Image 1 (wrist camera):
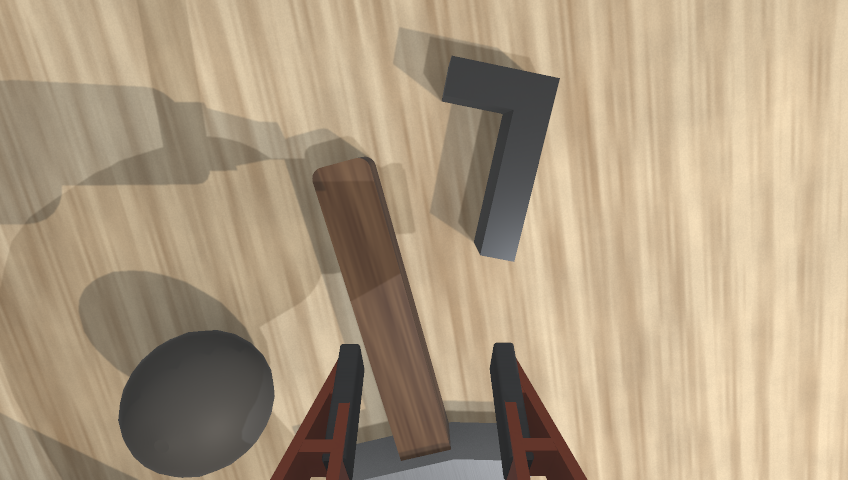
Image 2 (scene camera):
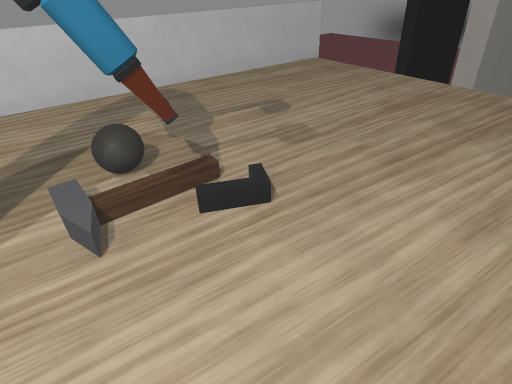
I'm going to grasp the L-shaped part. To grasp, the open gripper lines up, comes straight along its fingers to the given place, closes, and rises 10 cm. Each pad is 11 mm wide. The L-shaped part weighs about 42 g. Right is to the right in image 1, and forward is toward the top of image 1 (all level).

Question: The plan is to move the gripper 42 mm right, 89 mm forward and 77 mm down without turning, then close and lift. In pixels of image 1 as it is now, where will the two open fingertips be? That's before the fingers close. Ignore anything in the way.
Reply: (481, 73) and (570, 72)

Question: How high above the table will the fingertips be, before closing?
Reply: 25 mm

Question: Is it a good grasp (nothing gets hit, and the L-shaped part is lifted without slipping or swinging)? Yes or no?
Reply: No
